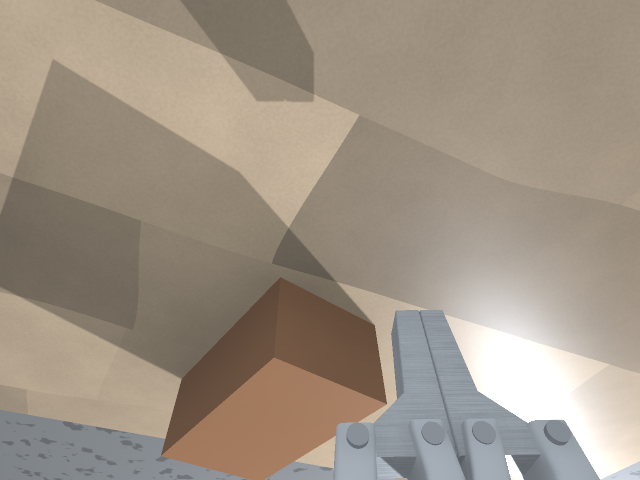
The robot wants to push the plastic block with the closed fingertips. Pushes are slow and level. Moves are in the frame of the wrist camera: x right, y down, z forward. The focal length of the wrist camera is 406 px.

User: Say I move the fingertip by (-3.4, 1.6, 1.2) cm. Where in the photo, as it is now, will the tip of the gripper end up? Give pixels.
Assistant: (297, 367)

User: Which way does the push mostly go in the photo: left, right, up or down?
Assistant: left

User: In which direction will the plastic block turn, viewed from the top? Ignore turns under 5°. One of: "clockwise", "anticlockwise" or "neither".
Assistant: anticlockwise

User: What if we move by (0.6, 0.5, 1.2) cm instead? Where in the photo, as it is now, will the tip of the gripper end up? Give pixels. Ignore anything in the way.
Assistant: (427, 331)

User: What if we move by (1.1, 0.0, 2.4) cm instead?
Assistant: (432, 306)
